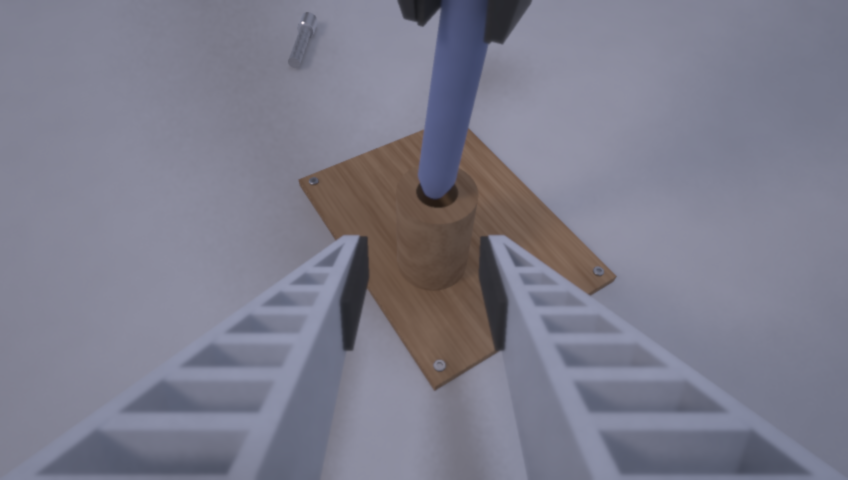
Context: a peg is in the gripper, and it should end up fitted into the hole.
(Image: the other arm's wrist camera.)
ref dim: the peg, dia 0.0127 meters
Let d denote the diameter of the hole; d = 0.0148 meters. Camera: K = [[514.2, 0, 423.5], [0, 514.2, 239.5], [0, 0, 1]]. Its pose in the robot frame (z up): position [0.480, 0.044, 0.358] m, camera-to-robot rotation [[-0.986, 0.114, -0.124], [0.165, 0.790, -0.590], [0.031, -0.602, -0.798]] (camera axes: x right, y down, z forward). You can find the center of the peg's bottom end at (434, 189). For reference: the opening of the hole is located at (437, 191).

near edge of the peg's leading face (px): (433, 198)
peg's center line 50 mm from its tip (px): (456, 76)
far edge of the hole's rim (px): (438, 176)
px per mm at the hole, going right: 2.9
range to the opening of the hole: 18.0 cm
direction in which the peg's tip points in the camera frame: [-0.10, 0.51, 0.86]
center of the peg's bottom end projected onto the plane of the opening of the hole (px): (434, 192)
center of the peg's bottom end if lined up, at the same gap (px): (437, 188)
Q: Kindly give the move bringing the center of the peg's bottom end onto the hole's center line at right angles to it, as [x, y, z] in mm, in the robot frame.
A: [-1.0, -0.1, 0.0]
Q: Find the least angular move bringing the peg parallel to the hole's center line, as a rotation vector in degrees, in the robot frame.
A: [7, 3, 0]
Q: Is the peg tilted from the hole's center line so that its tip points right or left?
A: left
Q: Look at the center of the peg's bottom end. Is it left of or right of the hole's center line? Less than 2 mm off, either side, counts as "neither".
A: neither
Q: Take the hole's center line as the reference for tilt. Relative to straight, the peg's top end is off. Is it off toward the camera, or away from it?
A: toward
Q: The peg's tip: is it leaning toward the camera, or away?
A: away
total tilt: 7°
